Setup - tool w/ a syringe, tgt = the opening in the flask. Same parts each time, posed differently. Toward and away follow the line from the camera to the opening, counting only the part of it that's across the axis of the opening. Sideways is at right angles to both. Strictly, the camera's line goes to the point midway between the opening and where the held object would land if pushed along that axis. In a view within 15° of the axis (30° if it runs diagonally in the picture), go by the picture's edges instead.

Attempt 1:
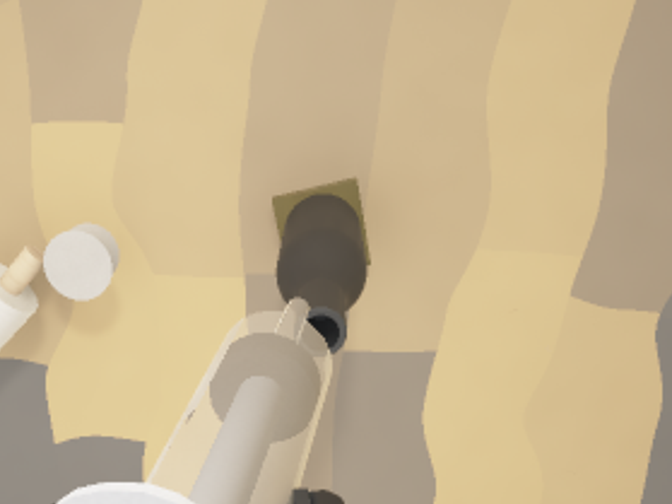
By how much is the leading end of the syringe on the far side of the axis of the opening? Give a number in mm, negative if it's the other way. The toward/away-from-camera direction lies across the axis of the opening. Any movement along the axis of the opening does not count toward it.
-8

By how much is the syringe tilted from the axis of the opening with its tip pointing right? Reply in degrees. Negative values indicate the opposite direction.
8

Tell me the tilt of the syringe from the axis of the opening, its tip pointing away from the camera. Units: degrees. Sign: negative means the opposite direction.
-6

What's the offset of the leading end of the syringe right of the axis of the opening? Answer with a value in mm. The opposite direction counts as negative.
-5

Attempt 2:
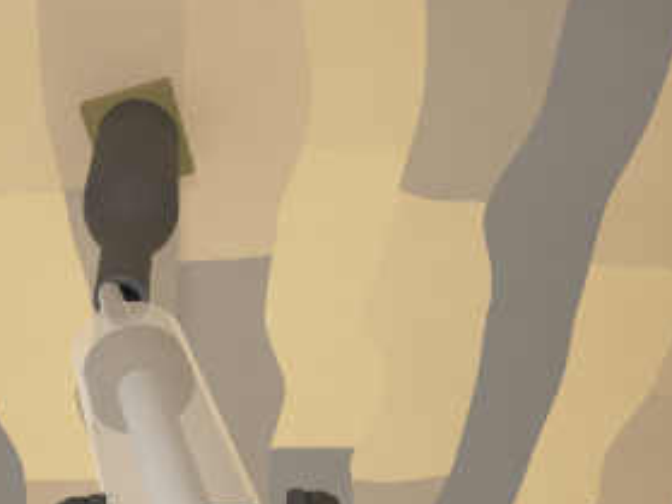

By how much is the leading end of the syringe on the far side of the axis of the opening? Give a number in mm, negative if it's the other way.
-2

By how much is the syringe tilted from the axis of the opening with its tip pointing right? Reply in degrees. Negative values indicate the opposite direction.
-12

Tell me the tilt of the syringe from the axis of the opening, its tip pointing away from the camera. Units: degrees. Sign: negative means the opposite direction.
5

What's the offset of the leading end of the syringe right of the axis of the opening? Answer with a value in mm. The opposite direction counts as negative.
-3

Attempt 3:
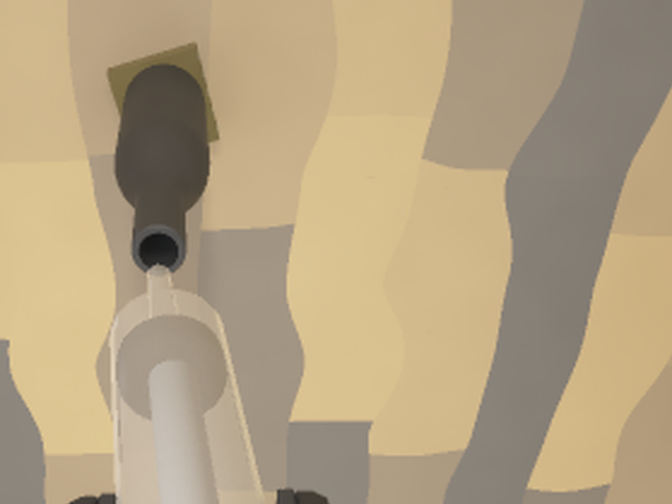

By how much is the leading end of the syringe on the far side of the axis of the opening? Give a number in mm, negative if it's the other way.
1

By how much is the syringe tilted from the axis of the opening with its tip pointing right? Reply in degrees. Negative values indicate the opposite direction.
-5

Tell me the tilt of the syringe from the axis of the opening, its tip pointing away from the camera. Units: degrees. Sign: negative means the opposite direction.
0

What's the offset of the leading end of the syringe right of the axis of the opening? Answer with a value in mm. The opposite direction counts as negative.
0

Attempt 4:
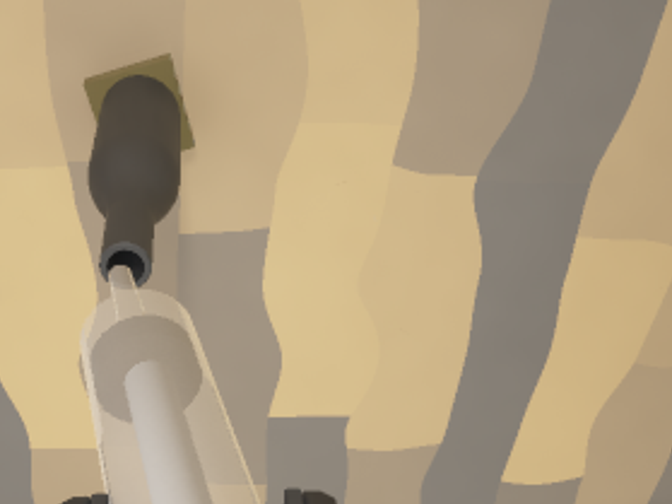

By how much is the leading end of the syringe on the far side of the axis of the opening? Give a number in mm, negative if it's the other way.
-6

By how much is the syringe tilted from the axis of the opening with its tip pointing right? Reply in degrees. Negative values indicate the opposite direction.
-11

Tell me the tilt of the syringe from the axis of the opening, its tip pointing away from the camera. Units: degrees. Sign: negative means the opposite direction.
2

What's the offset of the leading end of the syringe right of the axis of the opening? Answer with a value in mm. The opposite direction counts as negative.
-1

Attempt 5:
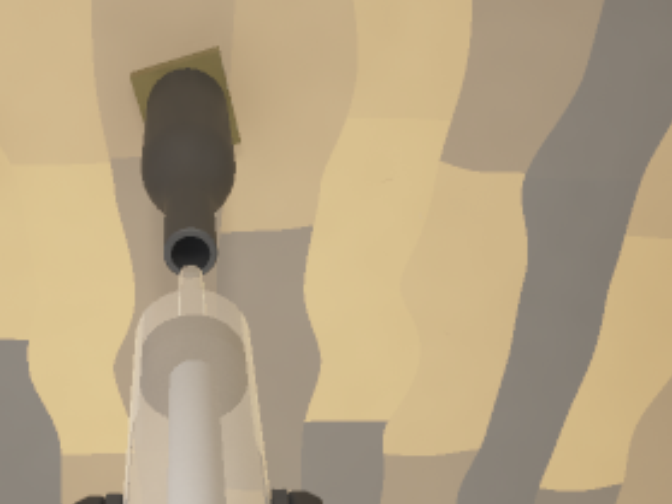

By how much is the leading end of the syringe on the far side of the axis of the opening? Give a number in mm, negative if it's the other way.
0

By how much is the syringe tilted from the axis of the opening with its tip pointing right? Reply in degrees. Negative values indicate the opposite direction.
0

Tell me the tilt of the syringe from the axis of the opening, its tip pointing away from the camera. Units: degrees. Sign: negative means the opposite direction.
0

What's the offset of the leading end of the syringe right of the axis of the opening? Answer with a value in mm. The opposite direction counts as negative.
0

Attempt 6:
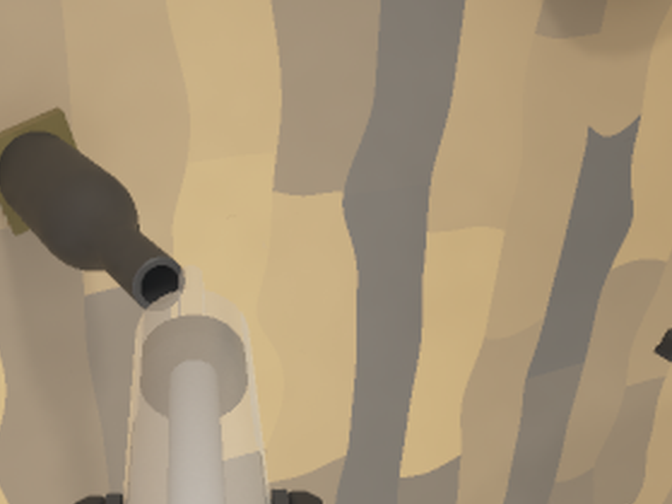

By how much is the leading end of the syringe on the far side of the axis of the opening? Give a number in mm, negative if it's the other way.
4

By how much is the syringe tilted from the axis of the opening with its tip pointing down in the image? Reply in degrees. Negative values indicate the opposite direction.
-22

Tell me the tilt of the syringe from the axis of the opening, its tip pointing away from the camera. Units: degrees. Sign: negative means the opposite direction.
12

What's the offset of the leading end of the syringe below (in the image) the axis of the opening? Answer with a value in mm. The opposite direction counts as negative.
-6

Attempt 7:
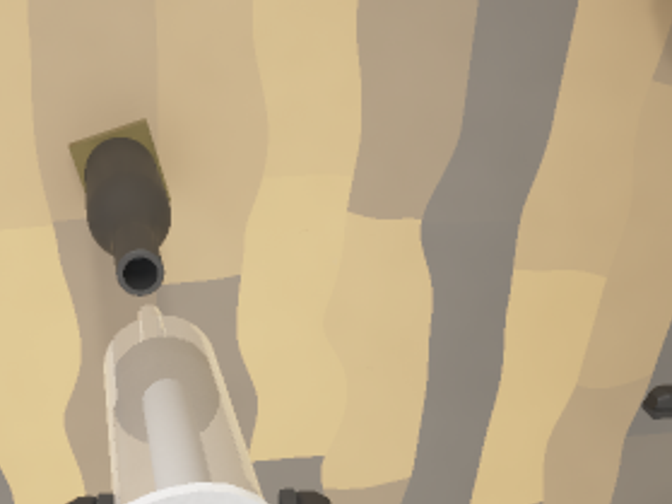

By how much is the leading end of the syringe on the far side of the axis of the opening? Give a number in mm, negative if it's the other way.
-1

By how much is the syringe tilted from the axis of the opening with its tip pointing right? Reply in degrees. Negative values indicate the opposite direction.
0

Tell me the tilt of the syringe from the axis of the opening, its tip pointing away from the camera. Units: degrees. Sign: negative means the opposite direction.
0

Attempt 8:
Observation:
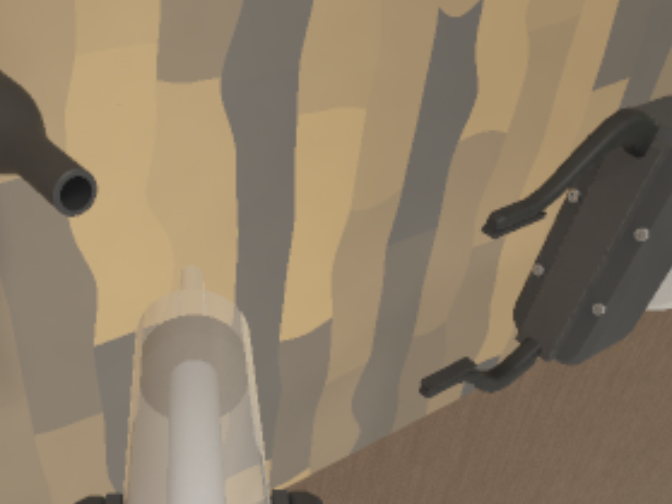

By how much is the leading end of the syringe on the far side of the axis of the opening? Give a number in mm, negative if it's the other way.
2

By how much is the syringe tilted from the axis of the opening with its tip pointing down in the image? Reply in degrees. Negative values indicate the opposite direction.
-21

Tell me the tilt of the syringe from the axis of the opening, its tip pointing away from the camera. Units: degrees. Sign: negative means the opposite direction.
25

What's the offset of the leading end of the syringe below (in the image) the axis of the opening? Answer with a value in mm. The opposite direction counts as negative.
-3
